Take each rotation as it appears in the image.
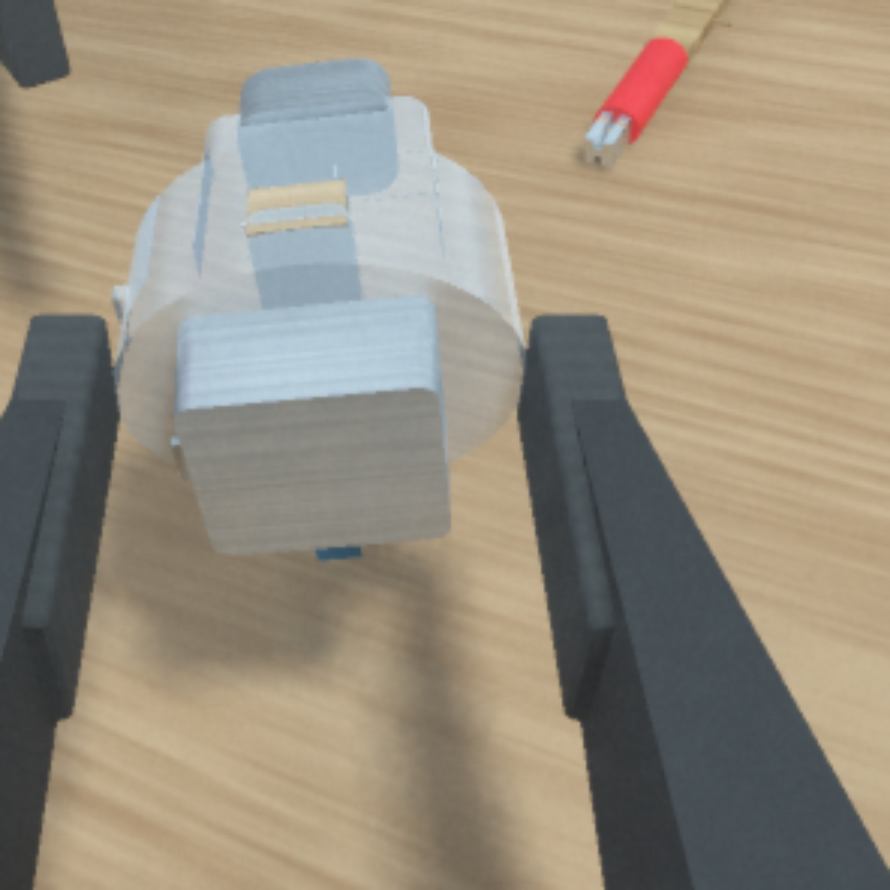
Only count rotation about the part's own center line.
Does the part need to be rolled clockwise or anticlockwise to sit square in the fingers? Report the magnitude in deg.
clockwise, 8 degrees

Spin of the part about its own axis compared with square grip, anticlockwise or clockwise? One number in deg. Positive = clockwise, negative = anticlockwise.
-8
